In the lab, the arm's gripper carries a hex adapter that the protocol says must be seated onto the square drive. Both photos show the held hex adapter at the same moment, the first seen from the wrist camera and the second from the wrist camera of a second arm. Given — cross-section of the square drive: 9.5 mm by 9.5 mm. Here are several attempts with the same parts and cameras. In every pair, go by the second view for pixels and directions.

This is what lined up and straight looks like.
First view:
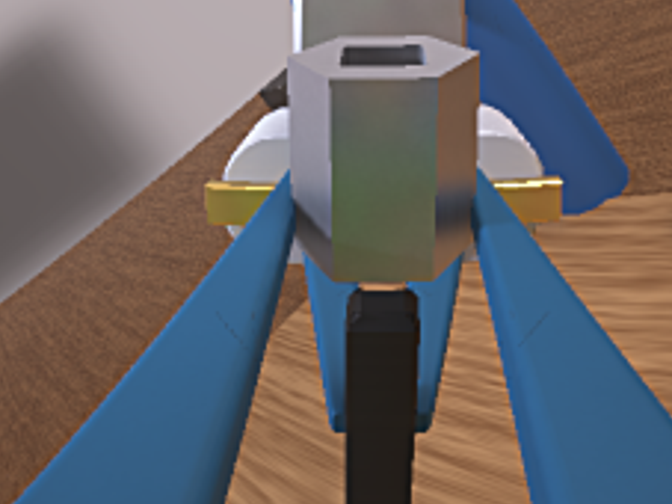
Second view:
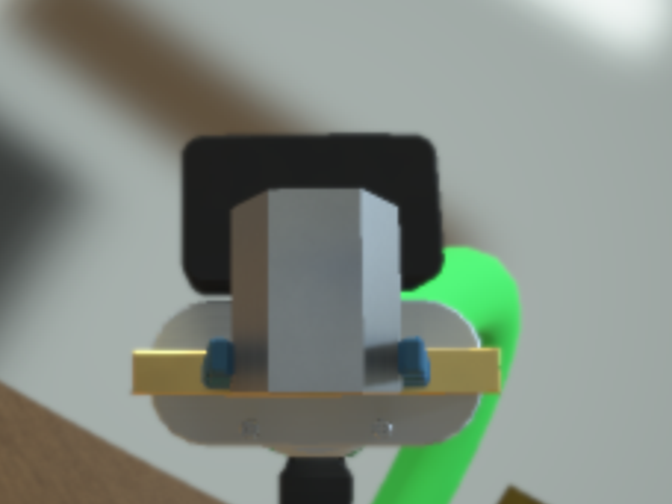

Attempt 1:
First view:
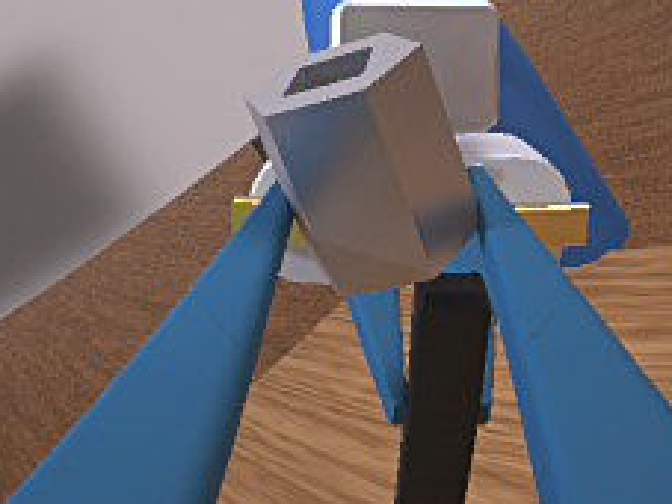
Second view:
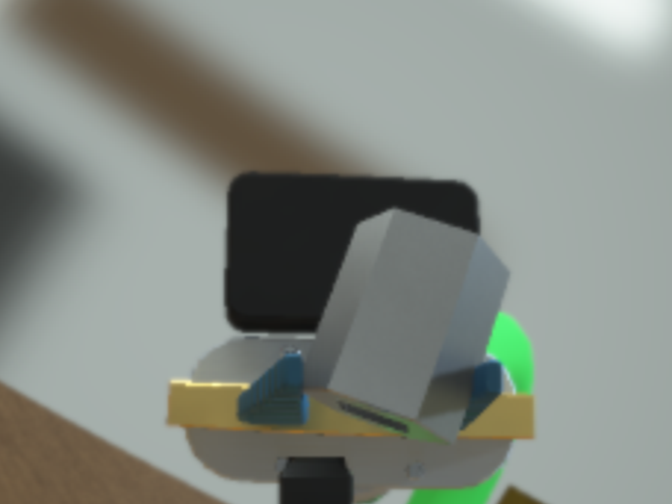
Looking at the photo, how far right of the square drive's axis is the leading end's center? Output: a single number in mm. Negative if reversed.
7.6

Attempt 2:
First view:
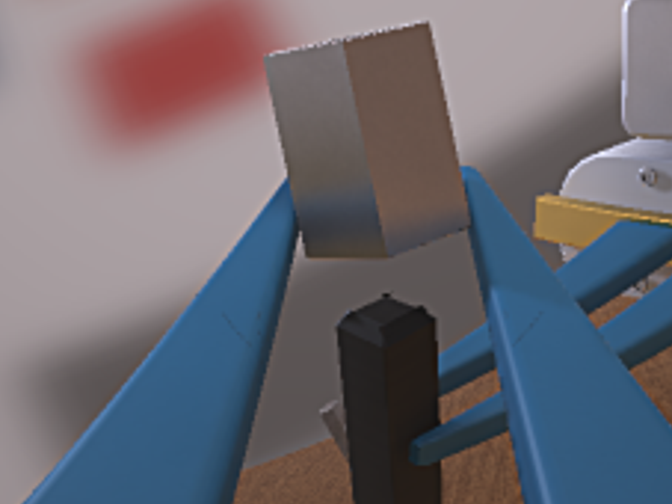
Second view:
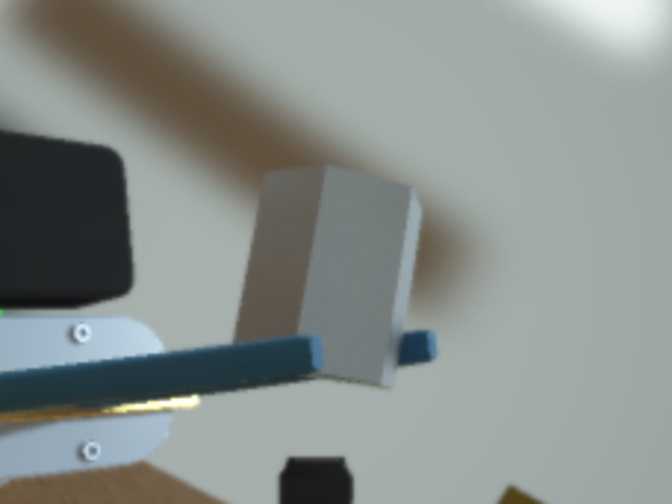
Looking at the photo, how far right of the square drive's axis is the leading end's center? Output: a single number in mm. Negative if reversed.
-0.3

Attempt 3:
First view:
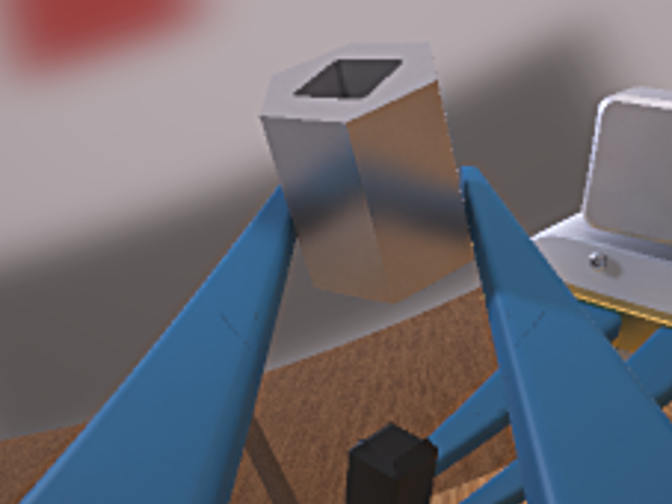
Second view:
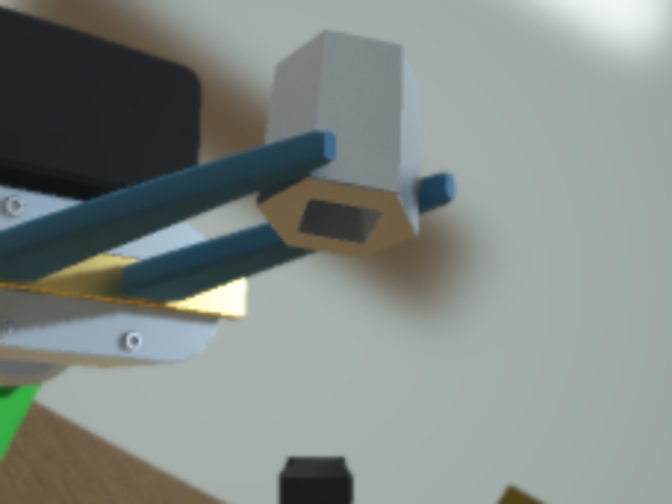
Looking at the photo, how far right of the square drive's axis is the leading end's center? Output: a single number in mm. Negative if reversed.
3.2
